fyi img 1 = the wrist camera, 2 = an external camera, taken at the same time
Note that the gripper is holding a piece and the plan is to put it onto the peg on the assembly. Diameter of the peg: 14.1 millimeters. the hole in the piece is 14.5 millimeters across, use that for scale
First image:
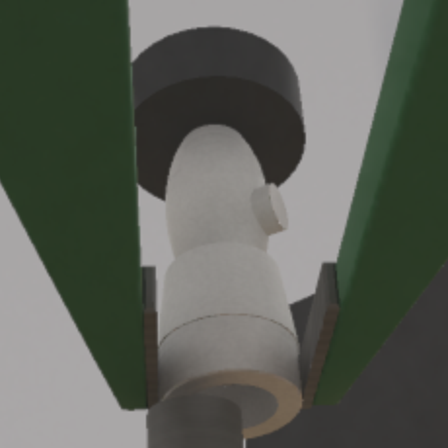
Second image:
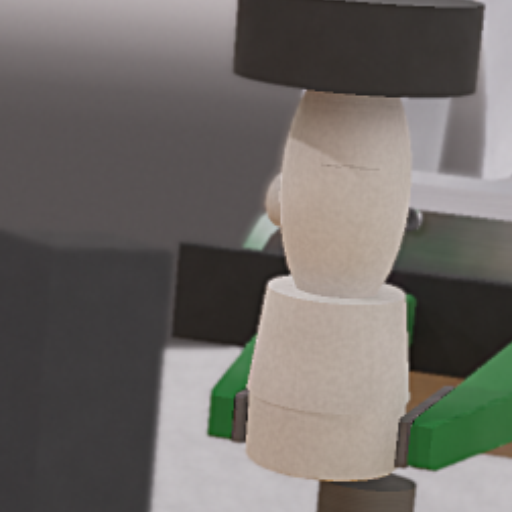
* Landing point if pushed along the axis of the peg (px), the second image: (320, 479)
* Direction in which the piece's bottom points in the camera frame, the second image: [-0.08, 0.95, 0.29]
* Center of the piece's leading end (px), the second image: (322, 458)

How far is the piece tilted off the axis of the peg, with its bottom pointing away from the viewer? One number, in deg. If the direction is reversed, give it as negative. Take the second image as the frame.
5

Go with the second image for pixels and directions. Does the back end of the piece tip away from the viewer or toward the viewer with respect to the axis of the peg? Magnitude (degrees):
Toward, 5°
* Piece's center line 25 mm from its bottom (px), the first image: (222, 276)

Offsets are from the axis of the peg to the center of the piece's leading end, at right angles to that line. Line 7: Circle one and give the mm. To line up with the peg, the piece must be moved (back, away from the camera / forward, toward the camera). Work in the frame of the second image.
Back, away from the camera, 3.0 mm
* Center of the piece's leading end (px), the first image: (231, 408)

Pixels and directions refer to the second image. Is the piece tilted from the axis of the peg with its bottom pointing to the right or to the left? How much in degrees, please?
Right, 1°
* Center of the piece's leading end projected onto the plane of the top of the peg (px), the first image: (232, 426)
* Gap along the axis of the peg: 3.0 mm
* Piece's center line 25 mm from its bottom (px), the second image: (337, 285)
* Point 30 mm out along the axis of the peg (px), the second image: (390, 271)
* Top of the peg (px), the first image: (194, 415)

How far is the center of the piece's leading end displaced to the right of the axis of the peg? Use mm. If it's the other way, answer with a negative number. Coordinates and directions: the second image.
-6.8

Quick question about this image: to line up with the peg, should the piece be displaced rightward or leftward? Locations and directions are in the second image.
It should be displaced rightward.
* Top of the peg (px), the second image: (368, 479)
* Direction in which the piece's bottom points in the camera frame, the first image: [0.06, 0.89, -0.46]

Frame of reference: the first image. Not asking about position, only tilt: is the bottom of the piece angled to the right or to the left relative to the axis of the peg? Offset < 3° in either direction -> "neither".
neither

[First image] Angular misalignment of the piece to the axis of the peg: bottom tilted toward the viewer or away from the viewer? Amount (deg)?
Toward, 5°

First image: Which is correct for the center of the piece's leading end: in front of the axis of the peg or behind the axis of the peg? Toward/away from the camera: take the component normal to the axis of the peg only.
Behind

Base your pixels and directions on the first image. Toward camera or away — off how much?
4.8 mm away from the camera.

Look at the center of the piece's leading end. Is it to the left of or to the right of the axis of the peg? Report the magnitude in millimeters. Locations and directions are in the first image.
Right, 5.7 mm

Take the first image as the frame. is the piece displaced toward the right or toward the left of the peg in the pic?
toward the right
